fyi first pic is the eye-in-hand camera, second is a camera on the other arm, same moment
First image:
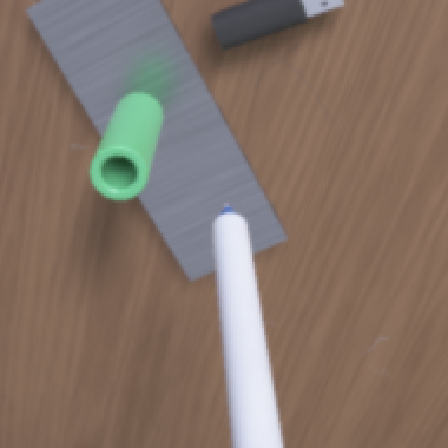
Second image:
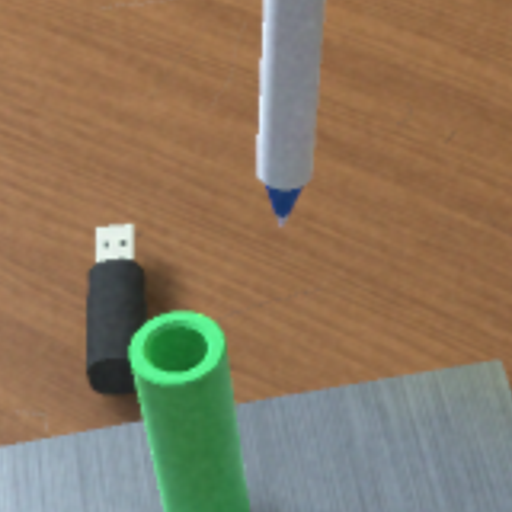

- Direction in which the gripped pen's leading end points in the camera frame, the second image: [-0.08, 0.59, 0.80]
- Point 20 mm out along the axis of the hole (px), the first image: (107, 206)
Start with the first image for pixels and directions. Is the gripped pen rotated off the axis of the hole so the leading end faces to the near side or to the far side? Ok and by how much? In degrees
4 degrees to the near side
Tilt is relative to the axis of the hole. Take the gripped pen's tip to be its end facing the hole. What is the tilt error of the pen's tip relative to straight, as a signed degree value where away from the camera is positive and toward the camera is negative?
-4°
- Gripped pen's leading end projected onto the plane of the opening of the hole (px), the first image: (226, 203)
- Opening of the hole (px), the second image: (177, 346)
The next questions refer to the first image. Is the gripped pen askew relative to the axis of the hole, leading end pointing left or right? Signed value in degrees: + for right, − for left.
-5
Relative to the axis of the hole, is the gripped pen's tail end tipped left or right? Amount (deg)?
5 degrees right
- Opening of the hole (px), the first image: (118, 174)
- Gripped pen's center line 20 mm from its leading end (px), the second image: (286, 134)
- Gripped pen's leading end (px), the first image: (226, 205)
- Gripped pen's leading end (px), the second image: (281, 224)
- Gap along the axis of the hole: 1 mm
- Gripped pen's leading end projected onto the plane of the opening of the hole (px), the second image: (282, 230)
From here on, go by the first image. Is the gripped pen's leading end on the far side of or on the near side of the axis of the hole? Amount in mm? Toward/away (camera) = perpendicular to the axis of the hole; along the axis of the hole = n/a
3 mm to the far side
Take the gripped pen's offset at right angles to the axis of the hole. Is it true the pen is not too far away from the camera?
No
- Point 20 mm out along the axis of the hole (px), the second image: (162, 261)
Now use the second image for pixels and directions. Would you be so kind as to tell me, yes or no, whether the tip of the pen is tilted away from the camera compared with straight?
No
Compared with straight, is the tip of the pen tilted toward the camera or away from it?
The tip is tilted 2° toward the camera.
